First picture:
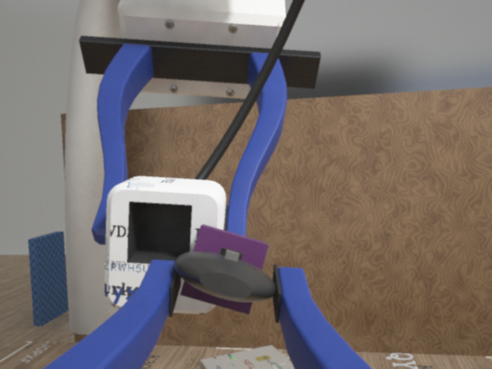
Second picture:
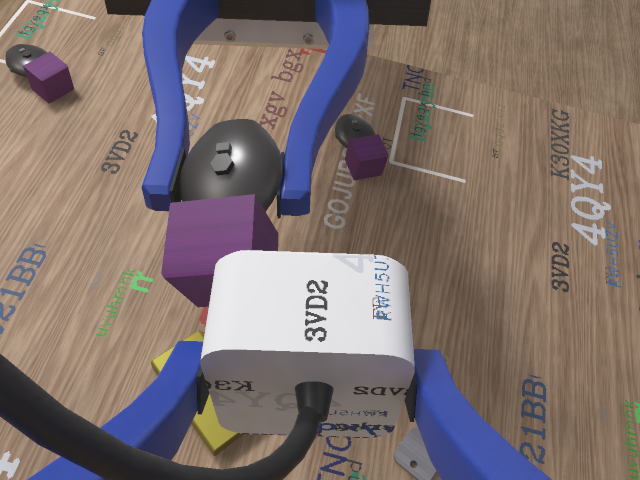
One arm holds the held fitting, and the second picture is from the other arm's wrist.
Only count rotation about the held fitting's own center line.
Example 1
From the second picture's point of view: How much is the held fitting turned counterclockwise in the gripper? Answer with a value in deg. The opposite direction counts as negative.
13
